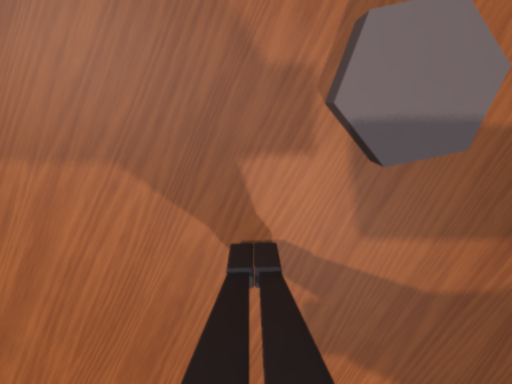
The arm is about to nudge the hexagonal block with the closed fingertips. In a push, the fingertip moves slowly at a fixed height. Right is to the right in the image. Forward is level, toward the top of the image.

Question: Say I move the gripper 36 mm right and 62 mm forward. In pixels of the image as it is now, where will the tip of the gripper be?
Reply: [361, 80]

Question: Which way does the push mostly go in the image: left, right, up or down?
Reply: up

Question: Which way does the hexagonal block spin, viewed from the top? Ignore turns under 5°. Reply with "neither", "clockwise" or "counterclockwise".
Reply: clockwise
